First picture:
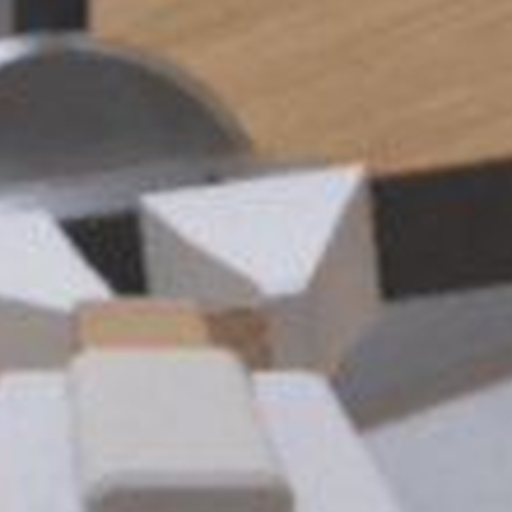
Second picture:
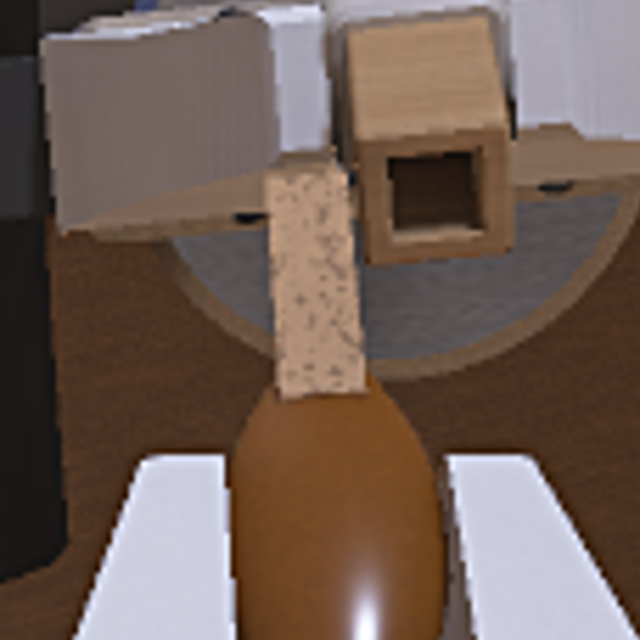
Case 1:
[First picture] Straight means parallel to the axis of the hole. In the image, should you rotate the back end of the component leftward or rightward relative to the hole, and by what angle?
Rightward, 7°
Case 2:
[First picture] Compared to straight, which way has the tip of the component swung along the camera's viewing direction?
Toward the camera
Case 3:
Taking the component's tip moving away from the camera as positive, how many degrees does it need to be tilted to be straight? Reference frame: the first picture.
18°
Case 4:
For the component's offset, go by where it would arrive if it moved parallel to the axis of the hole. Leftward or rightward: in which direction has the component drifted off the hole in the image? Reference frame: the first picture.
Rightward
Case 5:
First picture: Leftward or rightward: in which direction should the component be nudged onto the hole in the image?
Leftward
